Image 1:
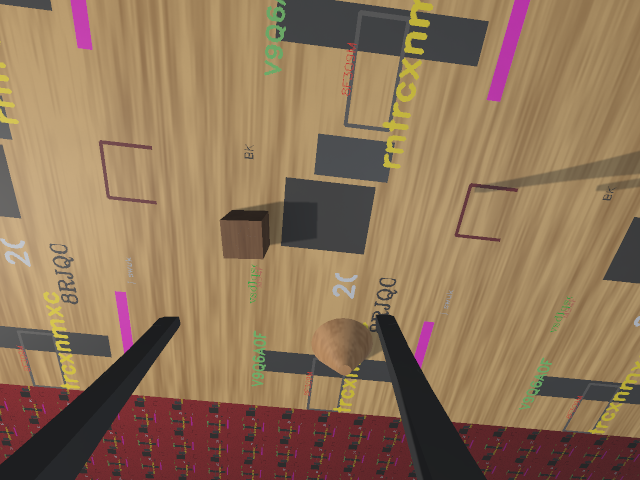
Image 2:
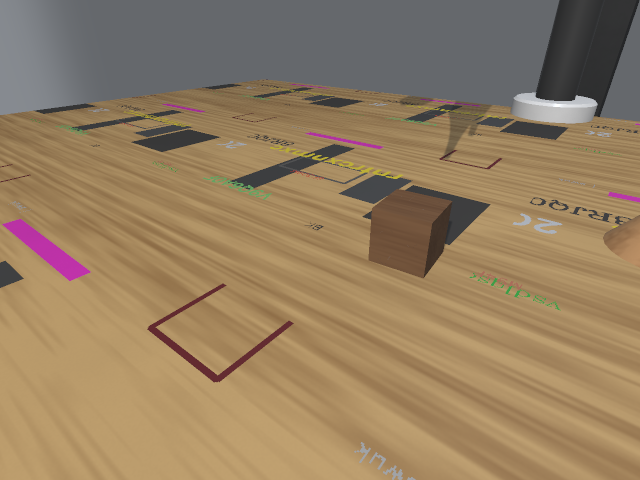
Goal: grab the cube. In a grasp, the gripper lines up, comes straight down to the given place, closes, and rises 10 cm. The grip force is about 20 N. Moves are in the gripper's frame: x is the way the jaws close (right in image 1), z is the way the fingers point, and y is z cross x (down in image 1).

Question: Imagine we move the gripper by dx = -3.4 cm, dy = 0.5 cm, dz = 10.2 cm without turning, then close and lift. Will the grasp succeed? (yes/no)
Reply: yes

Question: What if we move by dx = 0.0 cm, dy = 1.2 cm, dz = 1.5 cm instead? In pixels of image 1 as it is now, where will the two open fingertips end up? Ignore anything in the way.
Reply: (200, 321) and (367, 320)

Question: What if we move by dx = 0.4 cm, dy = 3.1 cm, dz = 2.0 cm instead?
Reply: (219, 349) and (372, 348)
